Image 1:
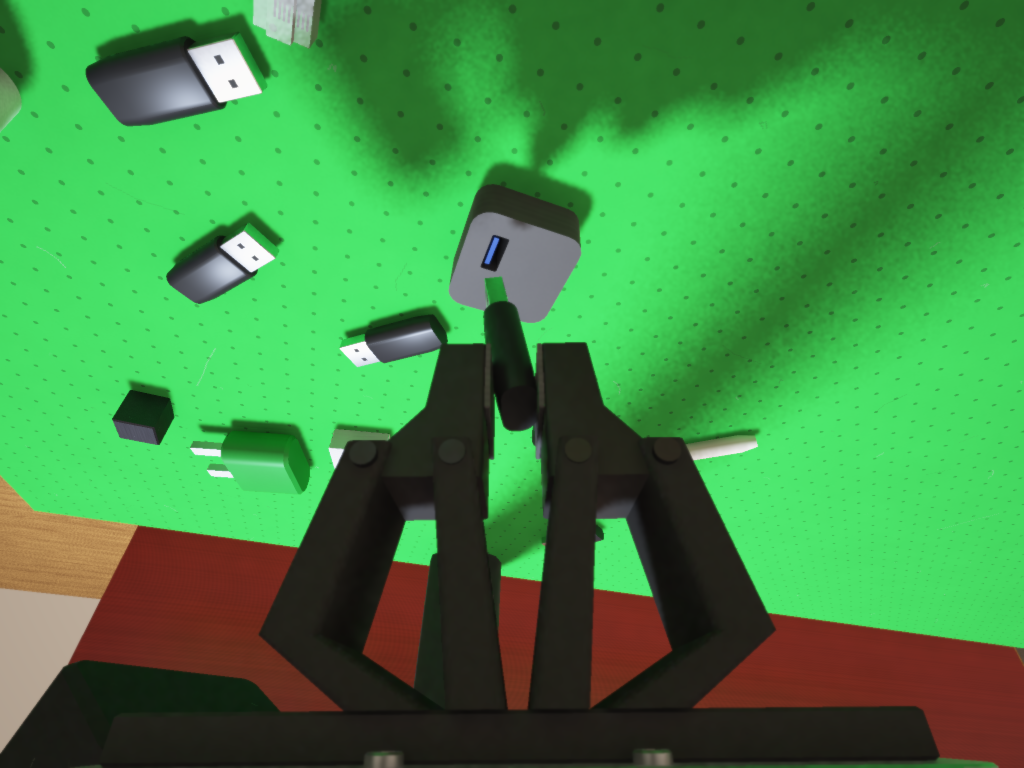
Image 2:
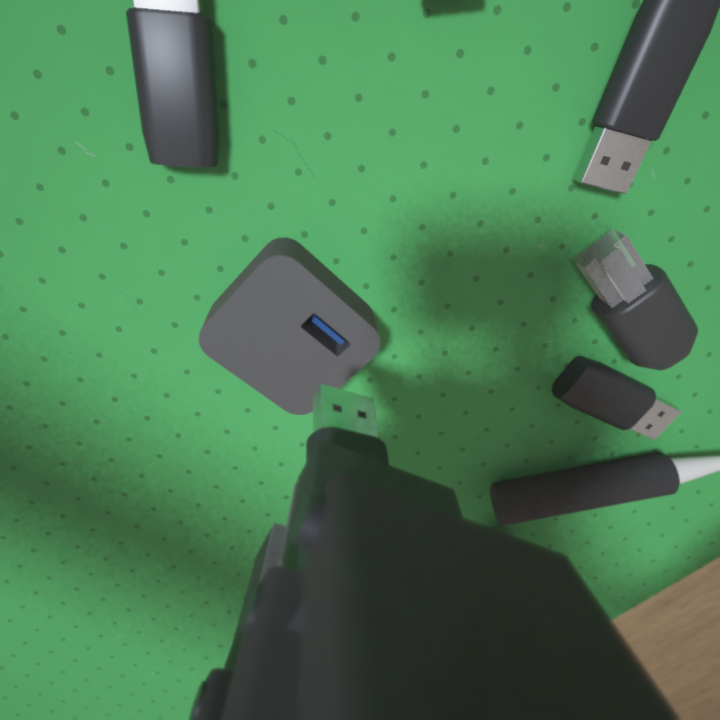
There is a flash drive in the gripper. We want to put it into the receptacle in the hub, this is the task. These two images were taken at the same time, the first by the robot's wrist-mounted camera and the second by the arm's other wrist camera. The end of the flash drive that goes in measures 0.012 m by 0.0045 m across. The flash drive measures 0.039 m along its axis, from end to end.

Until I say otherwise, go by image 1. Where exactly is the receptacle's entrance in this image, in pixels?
[494, 253]

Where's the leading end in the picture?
[494, 296]

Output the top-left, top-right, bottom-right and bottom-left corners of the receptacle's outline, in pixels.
[493, 234], [509, 239], [495, 272], [479, 267]

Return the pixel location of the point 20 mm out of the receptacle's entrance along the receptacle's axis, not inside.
[490, 301]

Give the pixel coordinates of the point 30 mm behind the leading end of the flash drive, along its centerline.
[512, 378]

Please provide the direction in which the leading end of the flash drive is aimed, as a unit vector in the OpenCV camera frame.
[-0.16, -0.71, 0.69]

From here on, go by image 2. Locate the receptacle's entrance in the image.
[326, 335]

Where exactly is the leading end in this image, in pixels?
[343, 397]

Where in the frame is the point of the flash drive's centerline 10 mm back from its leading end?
[346, 435]

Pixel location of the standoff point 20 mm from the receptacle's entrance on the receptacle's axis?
[327, 379]

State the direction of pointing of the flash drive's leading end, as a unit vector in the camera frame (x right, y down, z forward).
[-0.08, -0.68, 0.73]

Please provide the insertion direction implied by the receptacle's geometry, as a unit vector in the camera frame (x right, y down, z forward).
[-0.07, -0.50, 0.86]

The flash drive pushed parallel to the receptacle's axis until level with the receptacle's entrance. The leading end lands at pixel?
[339, 345]

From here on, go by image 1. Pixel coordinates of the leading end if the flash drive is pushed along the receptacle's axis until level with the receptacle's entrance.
[498, 242]

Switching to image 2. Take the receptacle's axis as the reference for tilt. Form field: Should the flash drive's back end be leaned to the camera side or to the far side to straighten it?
The back end should be leaned 12.4° to the camera side.

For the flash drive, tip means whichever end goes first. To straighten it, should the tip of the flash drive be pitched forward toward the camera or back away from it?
The tip should be pitched back away from the camera.

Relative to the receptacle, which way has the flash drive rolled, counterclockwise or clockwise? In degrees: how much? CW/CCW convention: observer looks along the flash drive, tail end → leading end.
Counterclockwise, 20.4°

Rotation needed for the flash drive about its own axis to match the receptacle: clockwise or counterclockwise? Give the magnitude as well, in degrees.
Clockwise, 20.4°

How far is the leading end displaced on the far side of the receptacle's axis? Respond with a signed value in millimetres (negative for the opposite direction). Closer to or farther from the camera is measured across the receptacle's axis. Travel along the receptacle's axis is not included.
2.9

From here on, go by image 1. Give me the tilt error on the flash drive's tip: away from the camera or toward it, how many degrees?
Away from the camera, 6.8°
